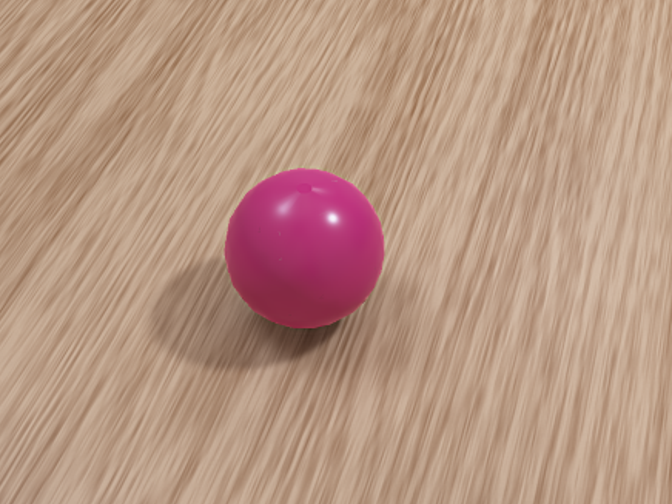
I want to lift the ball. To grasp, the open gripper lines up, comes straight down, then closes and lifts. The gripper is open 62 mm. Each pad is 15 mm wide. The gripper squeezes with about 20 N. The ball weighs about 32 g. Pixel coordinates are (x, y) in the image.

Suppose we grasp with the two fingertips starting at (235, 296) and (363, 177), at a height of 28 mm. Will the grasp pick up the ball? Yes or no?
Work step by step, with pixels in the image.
Way in: clear.
The fingers overlap it by 18 mm from their tips.
Width at the pads: 44 mm
Once gripped, the pads press on it about 10° from head-on.
Weight: about 32 g
Center of mass: (304, 248), 1 mm horizontally from the middle of where it's gripped
The pads can hold that.
Answer: Yes
